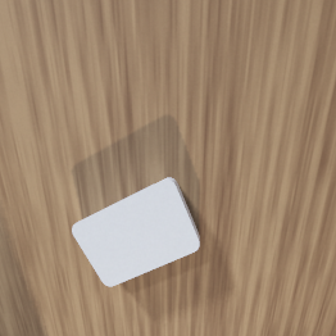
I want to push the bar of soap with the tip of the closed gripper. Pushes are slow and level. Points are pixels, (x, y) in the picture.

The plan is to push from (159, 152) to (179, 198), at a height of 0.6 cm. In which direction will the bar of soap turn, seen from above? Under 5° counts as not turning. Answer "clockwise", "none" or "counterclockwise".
clockwise
